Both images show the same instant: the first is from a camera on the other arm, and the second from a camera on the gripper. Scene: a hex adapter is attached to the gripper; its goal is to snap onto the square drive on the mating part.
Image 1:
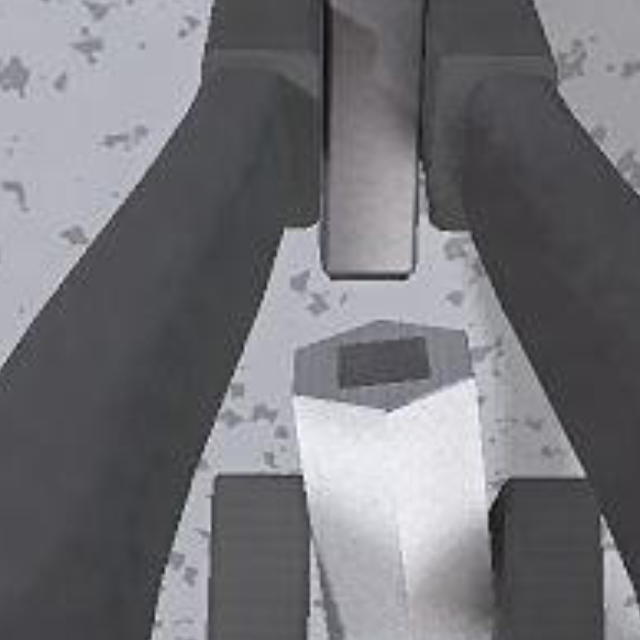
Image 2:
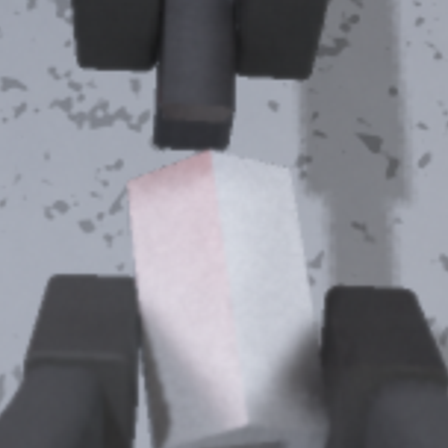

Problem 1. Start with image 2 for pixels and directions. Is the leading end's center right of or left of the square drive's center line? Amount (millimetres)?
Right, 1.9 mm
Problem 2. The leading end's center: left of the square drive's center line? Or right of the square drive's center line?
Right
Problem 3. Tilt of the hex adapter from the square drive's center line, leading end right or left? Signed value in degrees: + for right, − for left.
-8
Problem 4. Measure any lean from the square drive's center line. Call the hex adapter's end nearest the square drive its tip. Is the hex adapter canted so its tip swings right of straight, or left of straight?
Left
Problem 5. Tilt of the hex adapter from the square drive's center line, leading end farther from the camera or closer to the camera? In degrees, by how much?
Closer, 1°
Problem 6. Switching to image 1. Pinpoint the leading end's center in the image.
(381, 362)
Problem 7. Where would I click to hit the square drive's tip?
(365, 267)
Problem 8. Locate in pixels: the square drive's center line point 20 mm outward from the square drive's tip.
(360, 437)
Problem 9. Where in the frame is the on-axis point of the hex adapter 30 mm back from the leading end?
(409, 594)
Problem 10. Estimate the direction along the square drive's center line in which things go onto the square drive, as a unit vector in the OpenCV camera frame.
[0.01, -0.96, -0.29]
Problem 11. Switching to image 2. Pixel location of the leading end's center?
(206, 196)
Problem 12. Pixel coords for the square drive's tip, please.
(192, 136)
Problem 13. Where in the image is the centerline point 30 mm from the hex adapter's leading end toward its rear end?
(238, 436)
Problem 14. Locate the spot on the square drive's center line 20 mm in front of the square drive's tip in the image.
(187, 281)
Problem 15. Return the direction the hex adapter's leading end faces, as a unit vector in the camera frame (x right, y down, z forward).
[-0.11, -0.93, 0.35]
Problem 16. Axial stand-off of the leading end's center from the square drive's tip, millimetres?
9.8 mm
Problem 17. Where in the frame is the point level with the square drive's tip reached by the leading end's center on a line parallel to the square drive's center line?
(208, 126)
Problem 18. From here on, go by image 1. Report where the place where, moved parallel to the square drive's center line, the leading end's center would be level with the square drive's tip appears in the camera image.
(384, 275)
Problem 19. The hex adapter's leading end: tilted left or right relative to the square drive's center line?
Left
